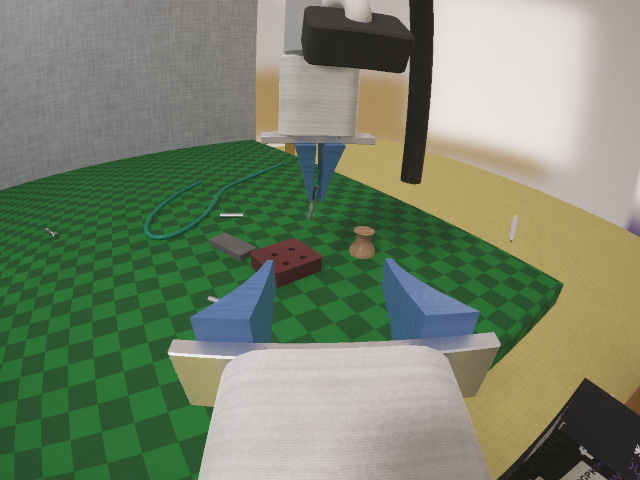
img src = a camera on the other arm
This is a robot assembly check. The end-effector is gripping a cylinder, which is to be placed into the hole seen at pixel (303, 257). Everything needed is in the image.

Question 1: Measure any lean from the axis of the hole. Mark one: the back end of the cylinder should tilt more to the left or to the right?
left
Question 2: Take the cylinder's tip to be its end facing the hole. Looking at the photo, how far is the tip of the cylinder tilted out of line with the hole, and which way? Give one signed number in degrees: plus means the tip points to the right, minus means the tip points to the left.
-12°
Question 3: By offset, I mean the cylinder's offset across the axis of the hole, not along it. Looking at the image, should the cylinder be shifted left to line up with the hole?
Yes
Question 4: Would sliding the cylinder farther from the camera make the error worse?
Yes
